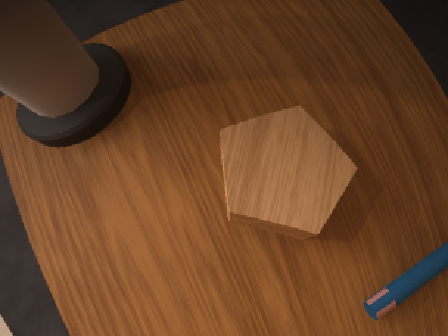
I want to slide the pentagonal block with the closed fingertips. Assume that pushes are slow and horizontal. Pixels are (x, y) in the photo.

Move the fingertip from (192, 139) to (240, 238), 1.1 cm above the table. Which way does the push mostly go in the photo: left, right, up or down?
down

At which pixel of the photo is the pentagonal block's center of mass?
(281, 175)

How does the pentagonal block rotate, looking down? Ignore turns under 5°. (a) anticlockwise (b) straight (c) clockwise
a
